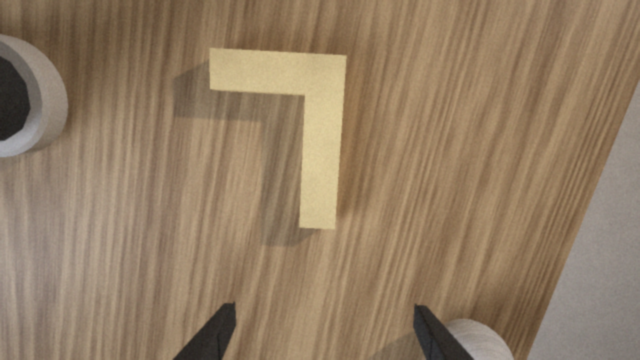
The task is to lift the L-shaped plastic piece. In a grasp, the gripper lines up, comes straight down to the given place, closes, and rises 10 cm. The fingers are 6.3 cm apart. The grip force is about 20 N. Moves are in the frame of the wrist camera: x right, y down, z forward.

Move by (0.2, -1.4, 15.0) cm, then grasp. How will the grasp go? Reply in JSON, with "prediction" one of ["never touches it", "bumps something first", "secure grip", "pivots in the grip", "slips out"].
{"prediction": "secure grip"}

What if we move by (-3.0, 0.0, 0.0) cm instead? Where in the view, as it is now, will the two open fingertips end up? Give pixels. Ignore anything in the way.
(152, 312) and (329, 314)

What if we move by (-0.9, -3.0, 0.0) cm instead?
(211, 227) and (388, 229)

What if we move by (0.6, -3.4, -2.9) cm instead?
(231, 229) and (469, 231)
